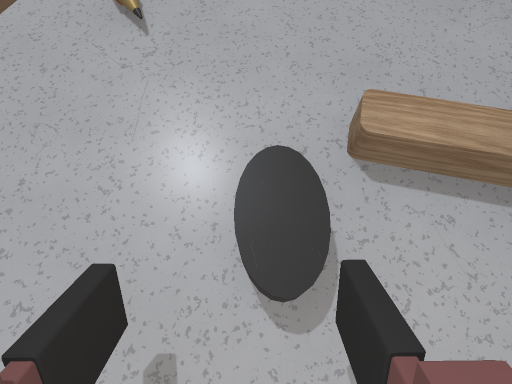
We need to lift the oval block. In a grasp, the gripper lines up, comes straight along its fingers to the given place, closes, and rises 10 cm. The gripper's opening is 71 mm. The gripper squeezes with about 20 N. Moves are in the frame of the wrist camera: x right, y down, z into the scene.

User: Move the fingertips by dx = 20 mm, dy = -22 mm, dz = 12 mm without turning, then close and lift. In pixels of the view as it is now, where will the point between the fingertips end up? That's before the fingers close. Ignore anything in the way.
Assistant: (285, 223)

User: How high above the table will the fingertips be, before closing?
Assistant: 32 mm

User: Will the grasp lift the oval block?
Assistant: No.

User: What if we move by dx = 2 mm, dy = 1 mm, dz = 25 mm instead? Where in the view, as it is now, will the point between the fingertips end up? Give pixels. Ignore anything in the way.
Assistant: (239, 273)

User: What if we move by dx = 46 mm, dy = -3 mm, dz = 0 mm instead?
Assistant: (370, 284)

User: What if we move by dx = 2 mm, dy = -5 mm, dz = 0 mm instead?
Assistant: (235, 278)

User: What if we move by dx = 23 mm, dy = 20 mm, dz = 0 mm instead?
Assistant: (301, 354)

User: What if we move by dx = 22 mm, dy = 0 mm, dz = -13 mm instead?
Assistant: (305, 311)

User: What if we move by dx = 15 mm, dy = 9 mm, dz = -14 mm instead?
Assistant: (278, 346)

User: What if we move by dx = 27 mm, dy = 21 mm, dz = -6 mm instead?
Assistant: (316, 368)
